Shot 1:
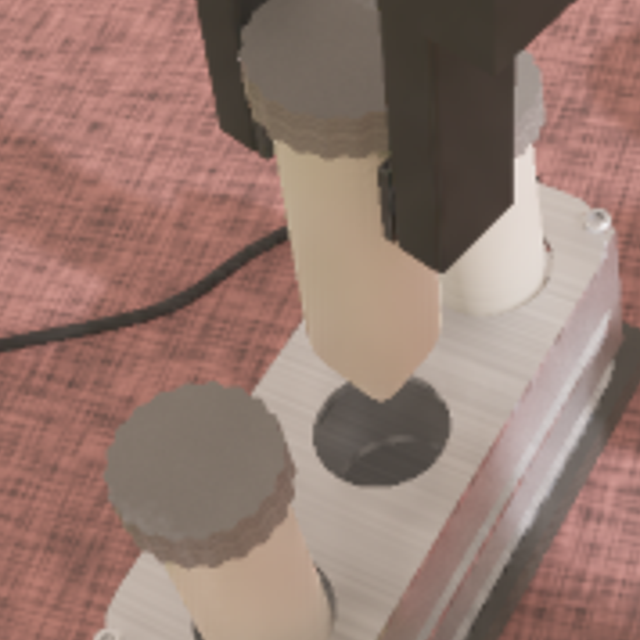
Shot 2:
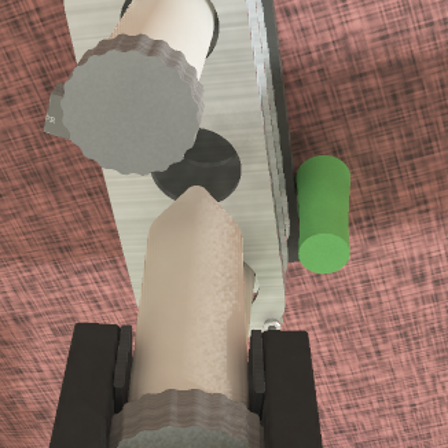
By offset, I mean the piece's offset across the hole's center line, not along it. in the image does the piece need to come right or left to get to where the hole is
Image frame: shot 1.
left

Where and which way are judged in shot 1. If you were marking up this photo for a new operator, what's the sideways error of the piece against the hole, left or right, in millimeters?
Right, 2.2 mm

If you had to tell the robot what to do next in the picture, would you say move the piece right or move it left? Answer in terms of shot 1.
I'd say move it left.

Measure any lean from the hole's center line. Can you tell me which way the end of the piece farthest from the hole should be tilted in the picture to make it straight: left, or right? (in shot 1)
Left

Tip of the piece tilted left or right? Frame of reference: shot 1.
Left

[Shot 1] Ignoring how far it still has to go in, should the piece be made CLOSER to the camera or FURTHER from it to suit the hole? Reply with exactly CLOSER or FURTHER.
FURTHER

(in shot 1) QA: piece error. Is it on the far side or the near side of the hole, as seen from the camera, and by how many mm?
Near side, 1.5 mm

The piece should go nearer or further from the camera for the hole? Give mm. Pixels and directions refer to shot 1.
Further, 1.5 mm.

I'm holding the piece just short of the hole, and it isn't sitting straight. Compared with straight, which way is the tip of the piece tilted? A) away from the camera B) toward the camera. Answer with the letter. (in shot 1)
A

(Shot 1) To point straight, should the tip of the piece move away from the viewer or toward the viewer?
toward
